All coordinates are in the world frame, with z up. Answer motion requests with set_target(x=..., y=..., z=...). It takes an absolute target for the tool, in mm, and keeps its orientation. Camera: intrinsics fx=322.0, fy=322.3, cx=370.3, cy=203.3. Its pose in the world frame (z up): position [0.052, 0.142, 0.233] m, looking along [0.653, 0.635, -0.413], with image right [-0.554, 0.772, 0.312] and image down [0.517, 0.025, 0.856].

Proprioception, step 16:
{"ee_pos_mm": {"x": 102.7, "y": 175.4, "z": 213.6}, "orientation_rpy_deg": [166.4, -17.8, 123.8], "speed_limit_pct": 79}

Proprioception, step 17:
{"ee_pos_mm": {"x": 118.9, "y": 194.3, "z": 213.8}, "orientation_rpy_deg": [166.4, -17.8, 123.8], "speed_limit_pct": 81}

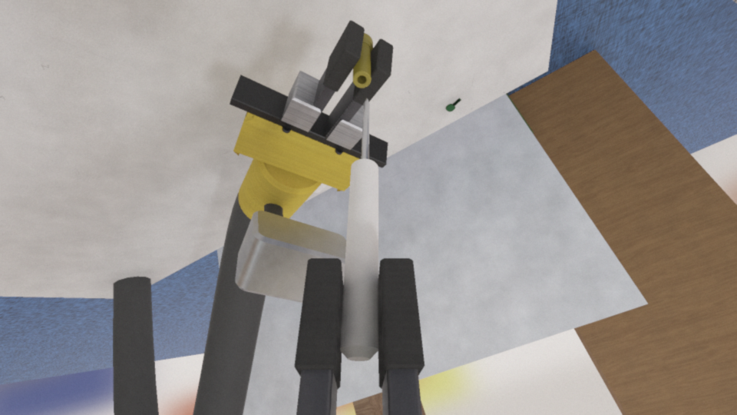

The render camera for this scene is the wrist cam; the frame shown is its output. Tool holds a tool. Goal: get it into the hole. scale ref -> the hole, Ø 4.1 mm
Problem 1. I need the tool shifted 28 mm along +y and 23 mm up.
set_target(x=118.9, y=222.3, z=236.8)
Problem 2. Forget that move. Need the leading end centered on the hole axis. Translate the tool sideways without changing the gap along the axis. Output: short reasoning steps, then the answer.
Now at {"x": 118.9, "y": 194.3, "z": 213.8}
Move by {"x": 2.8, "y": -0.7, "z": -0.3}
x: 118.9 + 2.8 = 121.7
y: 194.3 - 0.7 = 193.6
z: 213.8 - 0.3 = 213.5
Answer: set_target(x=121.7, y=193.6, z=213.5)
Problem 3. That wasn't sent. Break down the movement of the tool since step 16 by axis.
{"x": 16.2, "y": 18.9, "z": 0.2}
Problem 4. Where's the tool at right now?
{"x": 118.9, "y": 194.3, "z": 213.8}
